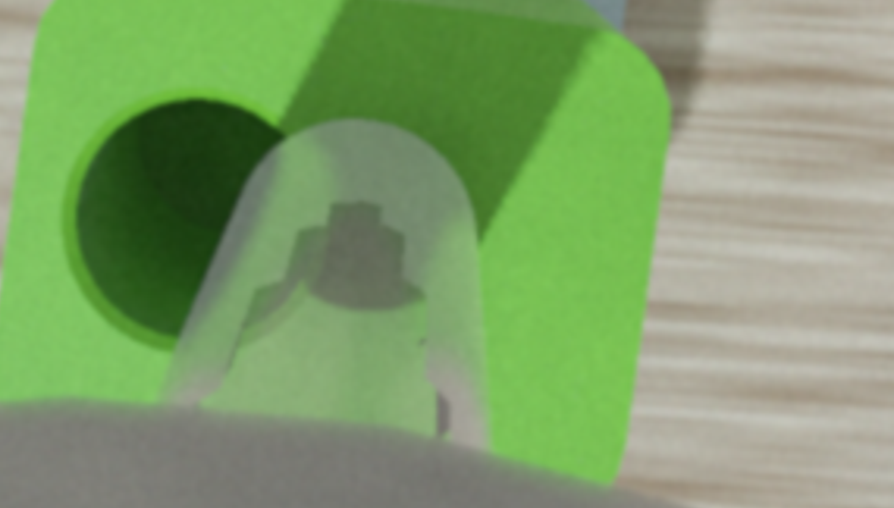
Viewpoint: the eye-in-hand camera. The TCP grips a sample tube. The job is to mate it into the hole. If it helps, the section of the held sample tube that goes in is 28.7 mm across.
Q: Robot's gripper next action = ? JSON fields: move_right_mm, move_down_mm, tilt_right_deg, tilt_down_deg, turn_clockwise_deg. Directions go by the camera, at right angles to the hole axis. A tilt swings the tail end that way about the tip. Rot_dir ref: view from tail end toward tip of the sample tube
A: {"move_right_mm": -19.6, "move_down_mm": -0.4, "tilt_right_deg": 2, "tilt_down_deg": -2, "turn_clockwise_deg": 0}
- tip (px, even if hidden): (355, 237)
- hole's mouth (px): (195, 221)
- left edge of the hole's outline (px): (73, 221)
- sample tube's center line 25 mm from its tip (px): (344, 302)
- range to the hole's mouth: 22.6 cm
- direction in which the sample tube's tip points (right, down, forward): [0.03, -0.05, 1.00]
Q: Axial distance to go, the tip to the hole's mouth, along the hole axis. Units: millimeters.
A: Hard to tell when looking along the axis: probably 0 to 17 mm. A look from the side would settle it.
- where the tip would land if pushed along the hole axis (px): (355, 224)
